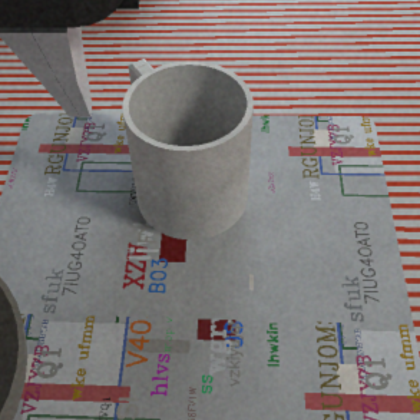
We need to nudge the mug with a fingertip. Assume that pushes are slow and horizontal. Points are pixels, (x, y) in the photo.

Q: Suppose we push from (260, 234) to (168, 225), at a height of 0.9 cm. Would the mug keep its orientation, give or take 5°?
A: No.
